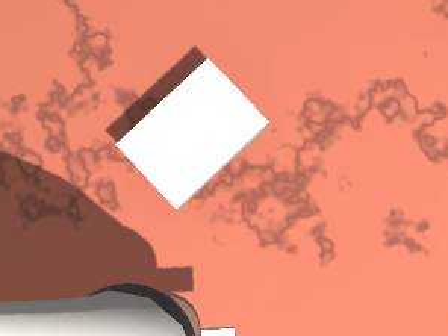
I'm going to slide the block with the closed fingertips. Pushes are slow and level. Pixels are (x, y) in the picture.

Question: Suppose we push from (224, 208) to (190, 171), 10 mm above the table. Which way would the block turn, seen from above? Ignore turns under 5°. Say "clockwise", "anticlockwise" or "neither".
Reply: clockwise
